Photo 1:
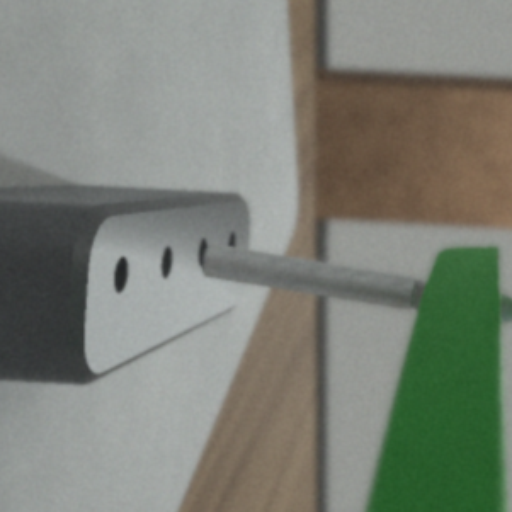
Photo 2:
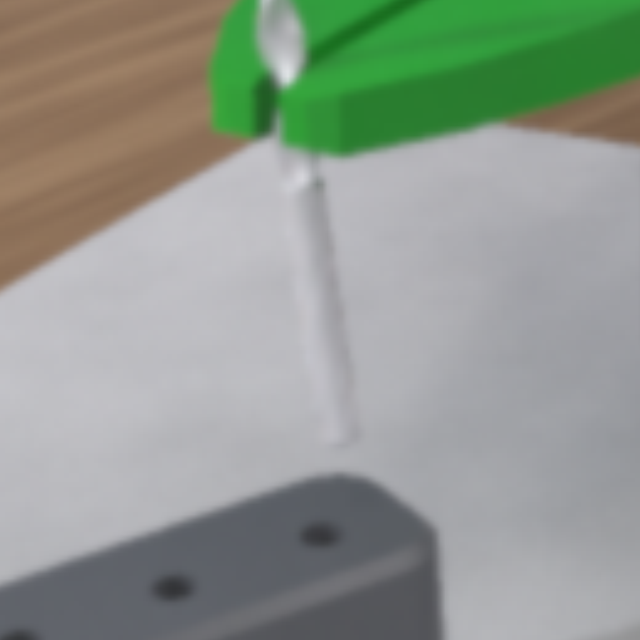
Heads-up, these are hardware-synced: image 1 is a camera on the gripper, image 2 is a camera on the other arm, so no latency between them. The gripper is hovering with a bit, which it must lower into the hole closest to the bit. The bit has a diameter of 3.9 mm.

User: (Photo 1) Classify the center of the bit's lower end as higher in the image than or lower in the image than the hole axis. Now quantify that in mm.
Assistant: higher, 2.3 mm
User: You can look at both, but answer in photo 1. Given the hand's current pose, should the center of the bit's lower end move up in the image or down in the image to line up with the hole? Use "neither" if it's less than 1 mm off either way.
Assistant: down
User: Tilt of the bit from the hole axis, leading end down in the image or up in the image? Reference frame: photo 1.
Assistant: up
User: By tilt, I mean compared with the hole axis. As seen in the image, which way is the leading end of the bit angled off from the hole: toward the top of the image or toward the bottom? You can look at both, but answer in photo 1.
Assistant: top
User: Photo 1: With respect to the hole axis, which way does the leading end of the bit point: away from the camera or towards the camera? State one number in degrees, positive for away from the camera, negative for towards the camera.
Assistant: -1
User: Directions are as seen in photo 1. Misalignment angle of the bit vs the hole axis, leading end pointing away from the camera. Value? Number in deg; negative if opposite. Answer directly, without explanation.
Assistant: -1
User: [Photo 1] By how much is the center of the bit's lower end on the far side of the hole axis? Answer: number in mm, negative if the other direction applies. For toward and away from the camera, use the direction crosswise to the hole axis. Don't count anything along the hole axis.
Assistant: -1.8
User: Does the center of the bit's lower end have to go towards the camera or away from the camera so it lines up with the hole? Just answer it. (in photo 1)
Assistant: away
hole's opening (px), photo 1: (121, 274)
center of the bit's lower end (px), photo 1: (206, 259)
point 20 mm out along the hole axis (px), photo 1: (288, 283)
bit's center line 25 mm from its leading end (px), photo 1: (416, 294)
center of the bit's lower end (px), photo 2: (340, 441)
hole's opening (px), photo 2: (322, 534)
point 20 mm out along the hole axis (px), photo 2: (304, 343)
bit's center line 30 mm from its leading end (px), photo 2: (292, 125)
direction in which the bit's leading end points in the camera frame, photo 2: [0.10, 0.85, 0.52]
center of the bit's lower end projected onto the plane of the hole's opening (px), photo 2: (349, 540)
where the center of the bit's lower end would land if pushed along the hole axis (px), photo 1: (117, 255)
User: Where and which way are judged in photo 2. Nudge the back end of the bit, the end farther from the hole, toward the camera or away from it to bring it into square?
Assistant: Toward the camera
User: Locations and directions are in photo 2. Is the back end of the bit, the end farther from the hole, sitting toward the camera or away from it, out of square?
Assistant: Away from it
